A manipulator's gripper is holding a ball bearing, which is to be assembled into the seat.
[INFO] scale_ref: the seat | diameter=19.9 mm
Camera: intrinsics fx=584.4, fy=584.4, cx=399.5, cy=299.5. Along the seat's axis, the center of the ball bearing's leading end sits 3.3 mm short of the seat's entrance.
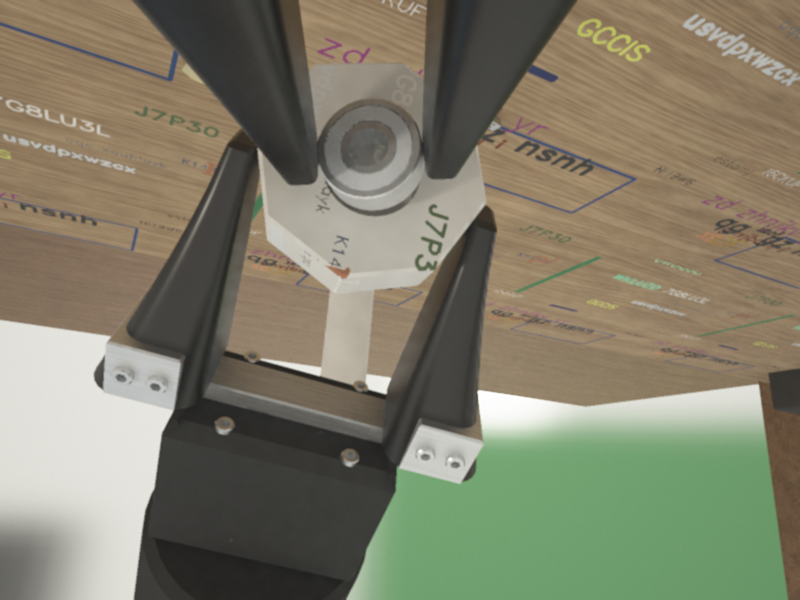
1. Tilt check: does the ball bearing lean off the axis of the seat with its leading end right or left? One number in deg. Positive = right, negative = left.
18
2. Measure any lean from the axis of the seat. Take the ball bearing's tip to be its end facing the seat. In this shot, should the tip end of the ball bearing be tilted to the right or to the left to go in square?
It should be tilted to the left.
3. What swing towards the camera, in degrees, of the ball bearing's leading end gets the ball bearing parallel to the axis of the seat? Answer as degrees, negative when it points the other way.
7
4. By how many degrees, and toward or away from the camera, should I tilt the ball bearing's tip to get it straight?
7 degrees, toward the camera.
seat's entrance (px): [372, 168]
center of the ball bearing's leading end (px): [375, 162]
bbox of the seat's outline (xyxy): [322, 122, 420, 216]
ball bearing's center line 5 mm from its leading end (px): [370, 151]
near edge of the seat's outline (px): [356, 212]
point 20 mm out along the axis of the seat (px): [389, 121]
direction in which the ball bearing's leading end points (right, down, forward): [0.14, 0.16, 0.98]
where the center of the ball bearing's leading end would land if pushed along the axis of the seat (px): [372, 168]
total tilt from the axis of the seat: 19°
